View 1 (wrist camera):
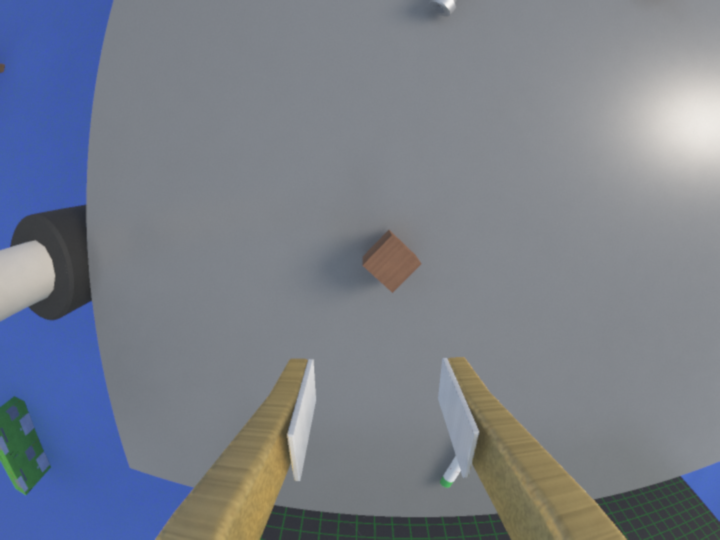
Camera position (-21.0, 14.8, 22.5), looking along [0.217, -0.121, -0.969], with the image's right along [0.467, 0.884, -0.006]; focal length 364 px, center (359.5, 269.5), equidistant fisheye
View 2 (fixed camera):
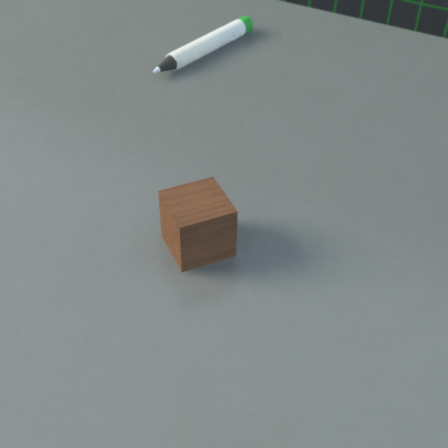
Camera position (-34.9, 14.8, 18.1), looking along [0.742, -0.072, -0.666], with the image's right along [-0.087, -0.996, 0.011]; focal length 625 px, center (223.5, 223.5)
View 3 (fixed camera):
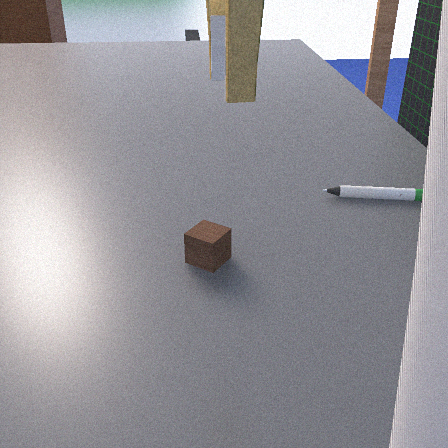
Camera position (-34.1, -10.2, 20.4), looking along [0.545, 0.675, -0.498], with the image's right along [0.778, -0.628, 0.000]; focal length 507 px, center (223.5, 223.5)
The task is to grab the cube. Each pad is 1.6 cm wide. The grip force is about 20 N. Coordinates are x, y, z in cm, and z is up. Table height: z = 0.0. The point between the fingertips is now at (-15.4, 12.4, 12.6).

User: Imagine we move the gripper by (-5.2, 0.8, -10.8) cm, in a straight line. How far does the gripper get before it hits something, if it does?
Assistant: All the way
